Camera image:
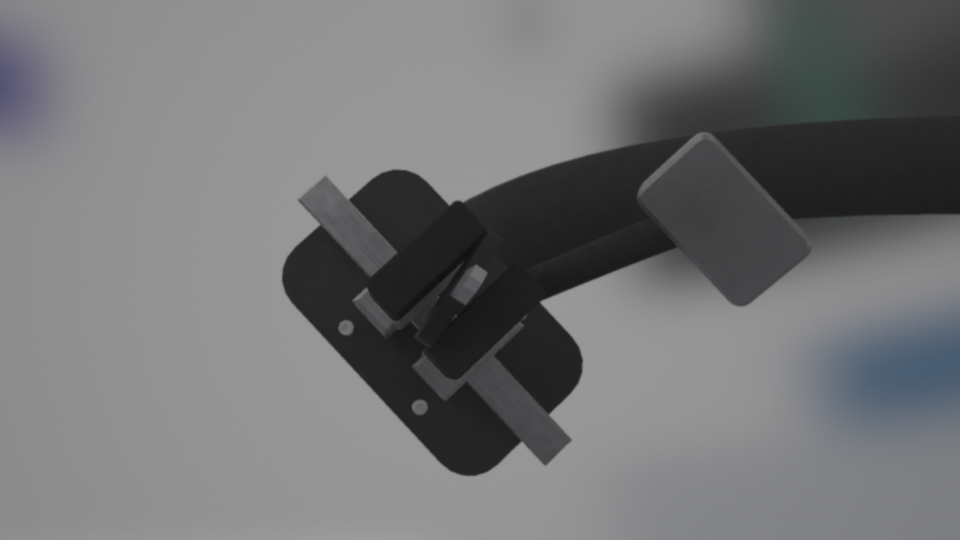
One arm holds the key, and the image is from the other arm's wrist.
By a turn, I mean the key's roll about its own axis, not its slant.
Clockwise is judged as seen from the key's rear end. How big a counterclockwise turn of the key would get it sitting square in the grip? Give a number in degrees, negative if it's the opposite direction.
+13

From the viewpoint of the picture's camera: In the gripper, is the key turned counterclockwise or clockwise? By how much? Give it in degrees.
Counterclockwise, 13°
